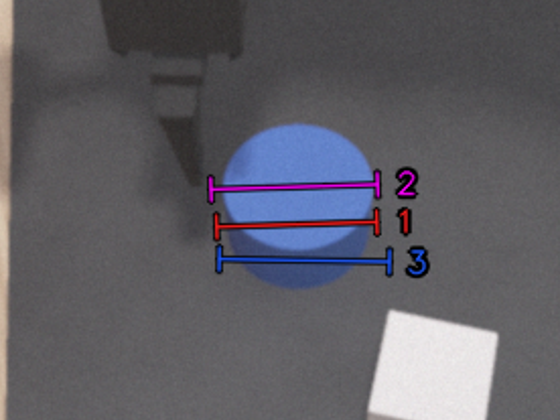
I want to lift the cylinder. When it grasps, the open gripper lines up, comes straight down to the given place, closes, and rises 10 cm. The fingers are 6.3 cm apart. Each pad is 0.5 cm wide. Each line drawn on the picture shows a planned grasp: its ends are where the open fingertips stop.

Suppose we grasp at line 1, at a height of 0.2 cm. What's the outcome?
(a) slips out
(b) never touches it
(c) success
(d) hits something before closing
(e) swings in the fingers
c
